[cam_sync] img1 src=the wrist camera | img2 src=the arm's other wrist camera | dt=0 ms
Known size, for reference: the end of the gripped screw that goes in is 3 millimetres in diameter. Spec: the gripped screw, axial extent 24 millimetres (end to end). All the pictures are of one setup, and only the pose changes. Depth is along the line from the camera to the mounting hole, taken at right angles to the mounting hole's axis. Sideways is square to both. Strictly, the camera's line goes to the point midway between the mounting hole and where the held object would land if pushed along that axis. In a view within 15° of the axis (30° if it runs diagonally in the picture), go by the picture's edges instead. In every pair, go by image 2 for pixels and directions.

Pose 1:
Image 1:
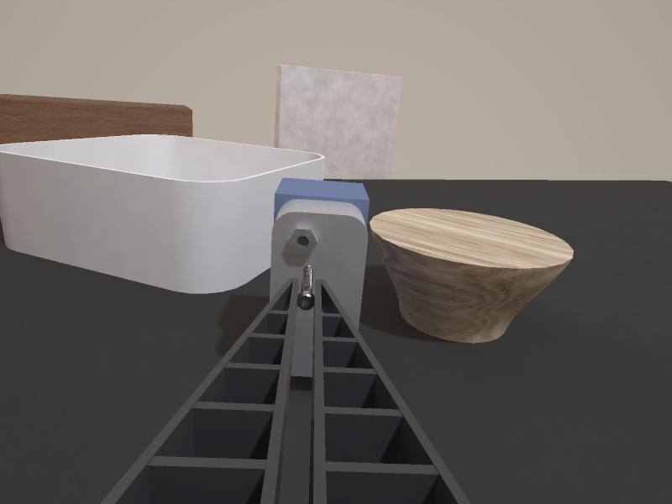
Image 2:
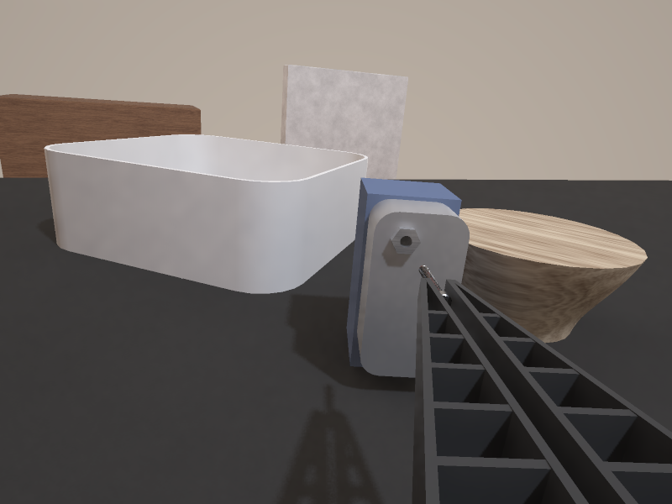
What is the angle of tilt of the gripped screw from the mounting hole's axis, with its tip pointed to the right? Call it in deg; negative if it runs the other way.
-1
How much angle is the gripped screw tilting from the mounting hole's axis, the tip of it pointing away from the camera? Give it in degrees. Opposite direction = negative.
0

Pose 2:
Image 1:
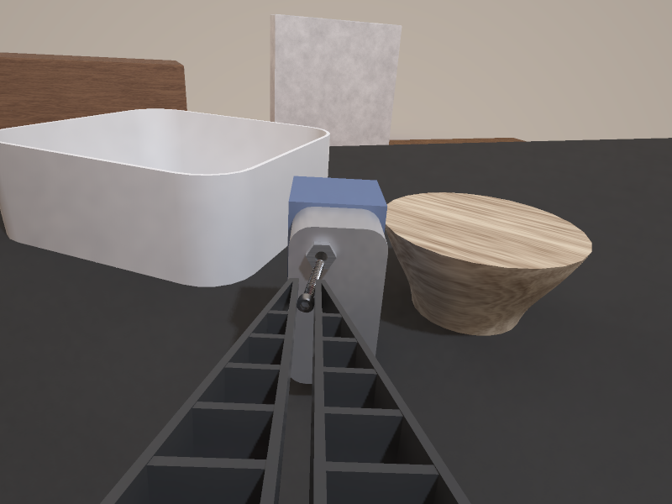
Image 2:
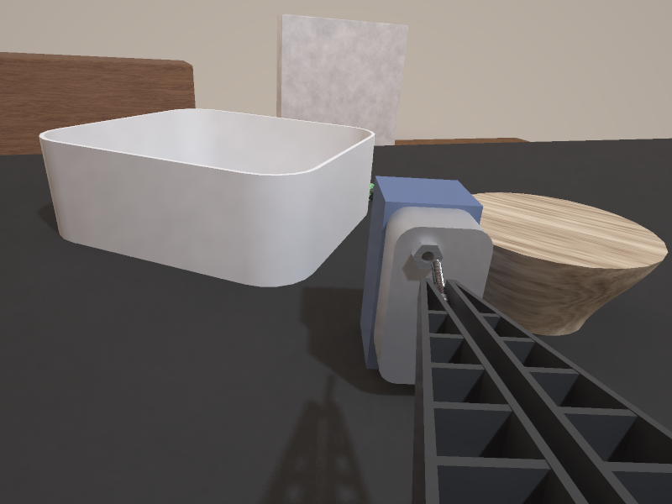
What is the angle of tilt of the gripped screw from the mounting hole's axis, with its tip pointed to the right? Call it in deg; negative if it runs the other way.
9

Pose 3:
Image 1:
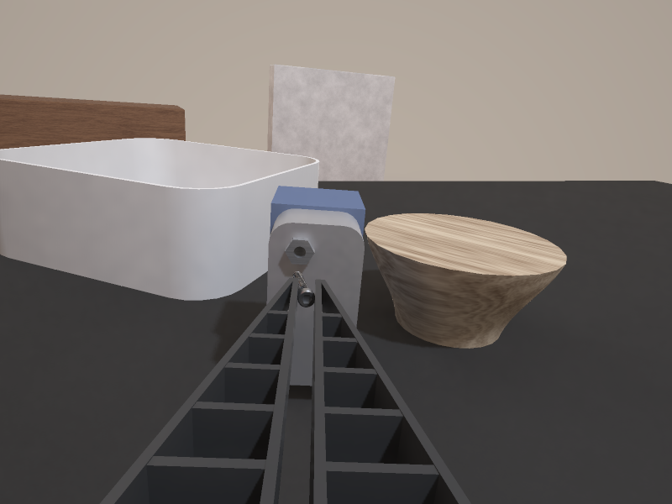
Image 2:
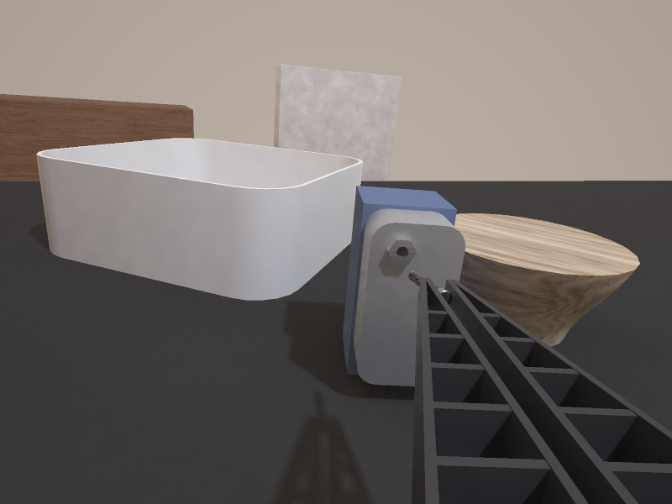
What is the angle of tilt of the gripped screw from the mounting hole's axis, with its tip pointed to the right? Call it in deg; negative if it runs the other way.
-11
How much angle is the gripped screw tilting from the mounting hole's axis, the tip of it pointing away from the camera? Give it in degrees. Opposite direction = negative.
2
